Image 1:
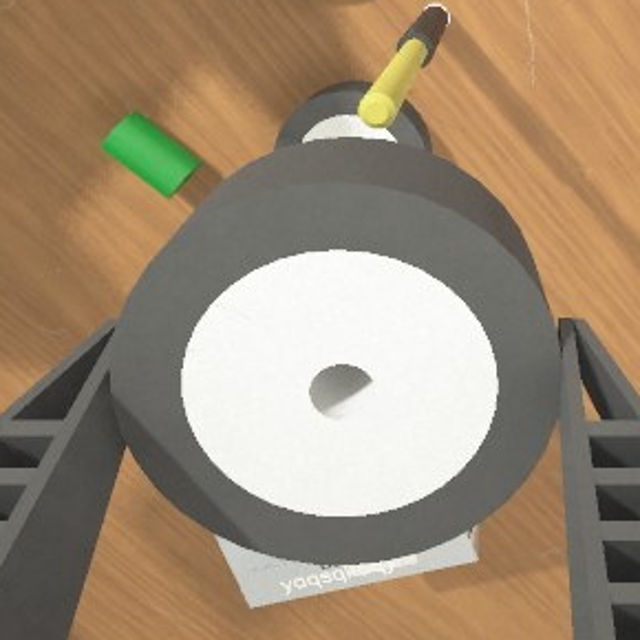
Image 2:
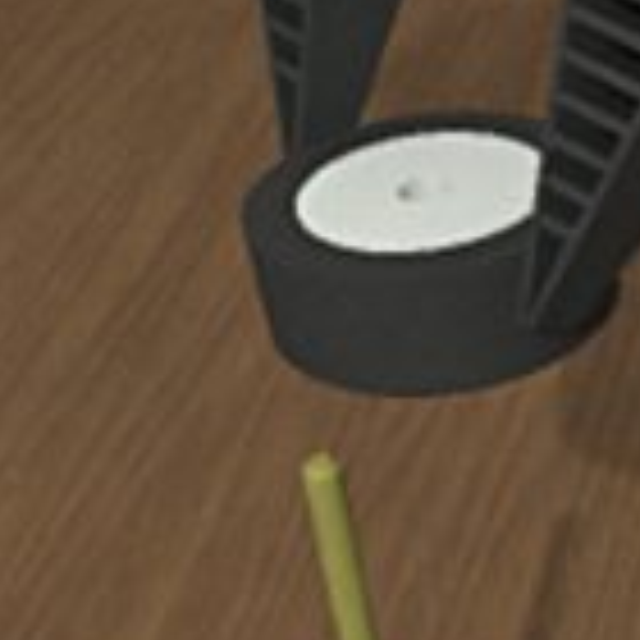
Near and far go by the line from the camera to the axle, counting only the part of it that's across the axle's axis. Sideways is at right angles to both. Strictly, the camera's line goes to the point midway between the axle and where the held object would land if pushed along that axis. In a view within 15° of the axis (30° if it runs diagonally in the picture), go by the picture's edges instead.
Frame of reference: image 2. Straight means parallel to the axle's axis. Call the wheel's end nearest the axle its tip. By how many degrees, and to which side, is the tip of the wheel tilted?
2° to the right

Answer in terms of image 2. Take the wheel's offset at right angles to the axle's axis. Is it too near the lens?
No

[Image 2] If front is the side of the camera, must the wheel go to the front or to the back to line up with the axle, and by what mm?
To the front, 12 mm.

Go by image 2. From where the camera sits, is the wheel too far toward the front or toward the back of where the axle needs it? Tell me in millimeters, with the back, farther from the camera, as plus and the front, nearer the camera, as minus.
+12 mm

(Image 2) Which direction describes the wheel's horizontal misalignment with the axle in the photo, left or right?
Right

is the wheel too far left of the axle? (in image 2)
no

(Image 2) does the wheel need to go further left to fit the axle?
yes

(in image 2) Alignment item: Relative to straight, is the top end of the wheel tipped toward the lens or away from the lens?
The top end is tipped 4° away from the lens.
